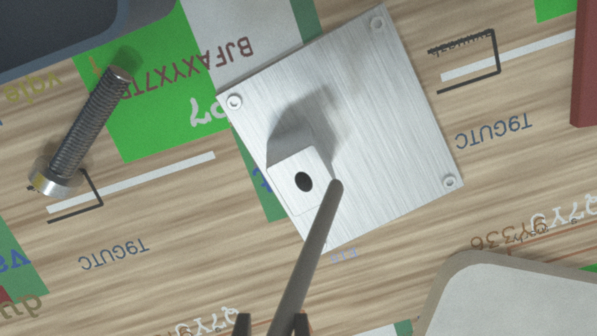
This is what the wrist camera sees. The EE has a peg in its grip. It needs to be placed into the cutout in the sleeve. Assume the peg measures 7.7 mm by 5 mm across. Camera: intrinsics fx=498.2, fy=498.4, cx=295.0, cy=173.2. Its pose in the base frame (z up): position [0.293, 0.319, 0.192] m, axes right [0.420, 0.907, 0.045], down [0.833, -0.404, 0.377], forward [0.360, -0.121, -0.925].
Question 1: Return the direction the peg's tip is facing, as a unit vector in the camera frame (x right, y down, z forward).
[0.28, -0.53, 0.80]
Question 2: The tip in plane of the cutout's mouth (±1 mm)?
No
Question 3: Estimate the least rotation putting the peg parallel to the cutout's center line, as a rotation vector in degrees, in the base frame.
[-22, -2, 0]
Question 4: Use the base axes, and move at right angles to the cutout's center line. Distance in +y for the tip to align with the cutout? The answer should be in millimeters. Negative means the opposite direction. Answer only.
-10.2
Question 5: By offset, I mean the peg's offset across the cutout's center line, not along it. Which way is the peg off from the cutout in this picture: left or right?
right
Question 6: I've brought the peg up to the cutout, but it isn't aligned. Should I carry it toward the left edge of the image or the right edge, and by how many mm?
The left edge, 10.0 mm
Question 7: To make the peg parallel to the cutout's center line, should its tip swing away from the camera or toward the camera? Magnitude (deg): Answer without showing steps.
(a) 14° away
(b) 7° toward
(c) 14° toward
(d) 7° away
d
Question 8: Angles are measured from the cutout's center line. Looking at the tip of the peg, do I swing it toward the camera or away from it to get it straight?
Away
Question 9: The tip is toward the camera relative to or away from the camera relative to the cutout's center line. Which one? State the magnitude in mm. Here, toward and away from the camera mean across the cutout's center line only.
Toward, 2.1 mm
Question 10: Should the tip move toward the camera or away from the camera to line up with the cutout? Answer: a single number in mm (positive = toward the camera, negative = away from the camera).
-2.1
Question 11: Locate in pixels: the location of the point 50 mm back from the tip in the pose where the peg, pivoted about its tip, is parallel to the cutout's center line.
(363, 279)
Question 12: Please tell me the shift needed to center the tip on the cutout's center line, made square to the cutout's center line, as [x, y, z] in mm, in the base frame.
[0.0, -10.2, 0.0]
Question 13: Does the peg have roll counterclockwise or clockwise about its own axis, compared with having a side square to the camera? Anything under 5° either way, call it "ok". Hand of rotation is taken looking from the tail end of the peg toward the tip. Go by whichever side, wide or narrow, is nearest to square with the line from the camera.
Counterclockwise
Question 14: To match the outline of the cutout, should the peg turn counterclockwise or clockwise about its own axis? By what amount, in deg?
Counterclockwise, 28°
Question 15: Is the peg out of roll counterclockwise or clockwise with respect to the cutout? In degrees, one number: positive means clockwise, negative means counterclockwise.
28
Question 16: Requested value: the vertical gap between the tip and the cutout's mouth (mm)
15.4 mm
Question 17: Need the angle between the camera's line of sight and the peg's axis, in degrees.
36°
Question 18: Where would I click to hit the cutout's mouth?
(303, 181)
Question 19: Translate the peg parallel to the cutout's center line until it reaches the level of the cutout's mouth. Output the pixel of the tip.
(330, 170)
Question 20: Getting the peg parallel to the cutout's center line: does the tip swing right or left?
Left
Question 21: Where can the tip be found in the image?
(336, 188)
